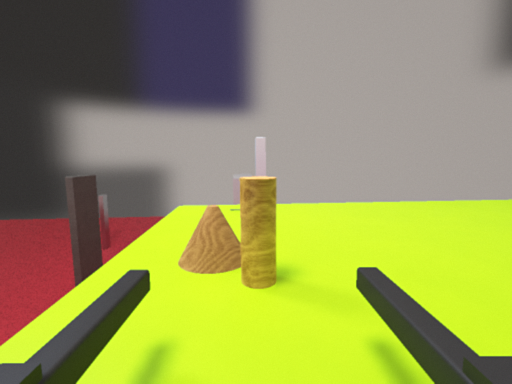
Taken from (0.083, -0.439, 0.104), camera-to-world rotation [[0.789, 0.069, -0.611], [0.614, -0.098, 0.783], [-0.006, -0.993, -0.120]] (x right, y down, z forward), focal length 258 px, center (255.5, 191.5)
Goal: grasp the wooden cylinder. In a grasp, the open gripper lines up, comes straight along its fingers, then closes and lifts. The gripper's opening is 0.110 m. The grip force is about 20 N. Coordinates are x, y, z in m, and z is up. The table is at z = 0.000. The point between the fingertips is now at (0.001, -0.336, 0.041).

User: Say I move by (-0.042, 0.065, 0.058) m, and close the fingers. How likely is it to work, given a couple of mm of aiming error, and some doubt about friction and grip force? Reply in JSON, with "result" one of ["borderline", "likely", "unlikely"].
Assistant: {"result": "unlikely"}

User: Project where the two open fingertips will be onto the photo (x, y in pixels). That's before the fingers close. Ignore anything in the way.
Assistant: (194, 166) and (330, 166)
